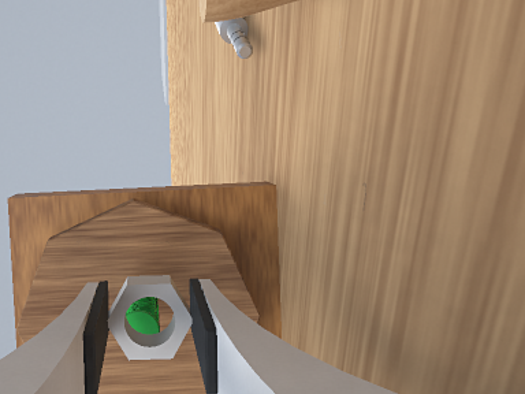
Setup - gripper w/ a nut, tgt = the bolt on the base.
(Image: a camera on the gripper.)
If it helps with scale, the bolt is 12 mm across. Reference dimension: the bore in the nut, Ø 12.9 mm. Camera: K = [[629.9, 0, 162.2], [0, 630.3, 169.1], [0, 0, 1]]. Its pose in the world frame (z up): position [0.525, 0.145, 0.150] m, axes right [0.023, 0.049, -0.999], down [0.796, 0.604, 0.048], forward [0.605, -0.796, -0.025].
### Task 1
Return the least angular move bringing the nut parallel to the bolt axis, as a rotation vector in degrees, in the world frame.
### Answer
[0, 0, 0]
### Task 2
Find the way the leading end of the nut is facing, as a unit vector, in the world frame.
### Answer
[0.56, -0.83, 0.00]
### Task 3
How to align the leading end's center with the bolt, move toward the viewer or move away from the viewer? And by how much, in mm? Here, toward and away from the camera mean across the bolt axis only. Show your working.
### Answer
Leading end at (149, 310), bolt at (138, 331)
Gap along the axis ≈ 4.9 mm
Pushed straight on, it lands at (149, 305)
Its miss has a component of 25.4 px toward the viewer
Scale that way ≈ 3.56 px/mm
Offset = 25.4 / 3.56 = 7.1 mm
Answer: Away, 7.1 mm
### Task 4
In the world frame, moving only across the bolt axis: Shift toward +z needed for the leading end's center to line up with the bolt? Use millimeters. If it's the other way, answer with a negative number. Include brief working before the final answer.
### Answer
Move to the right ≈ -2.9 mm, along [0.04, 0.03, -1.00]
Move away from the viewer ≈ 7.1 mm, along [0.83, 0.56, 0.05]
z: -2.9 × -1.0 + 7.1 × 0.05 = 3.3 mm
Answer: +3.3
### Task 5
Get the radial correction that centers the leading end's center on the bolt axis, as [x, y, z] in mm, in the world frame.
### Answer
[5.8, 3.9, 3.3]
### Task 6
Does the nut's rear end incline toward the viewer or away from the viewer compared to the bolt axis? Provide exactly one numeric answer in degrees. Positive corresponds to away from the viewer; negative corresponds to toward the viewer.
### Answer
0
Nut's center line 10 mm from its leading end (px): (149, 321)
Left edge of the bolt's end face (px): (118, 331)
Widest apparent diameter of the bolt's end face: 41 px
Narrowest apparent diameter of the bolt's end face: 40 px
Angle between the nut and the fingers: 0°
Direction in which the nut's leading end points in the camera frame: [-0.03, -0.05, 1.00]
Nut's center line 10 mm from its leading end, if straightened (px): (149, 321)
